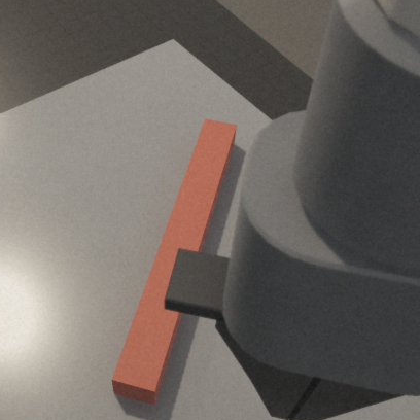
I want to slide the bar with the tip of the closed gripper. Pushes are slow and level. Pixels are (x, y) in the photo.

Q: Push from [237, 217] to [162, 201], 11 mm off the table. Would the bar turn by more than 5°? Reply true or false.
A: true

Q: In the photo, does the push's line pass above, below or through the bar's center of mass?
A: Above it
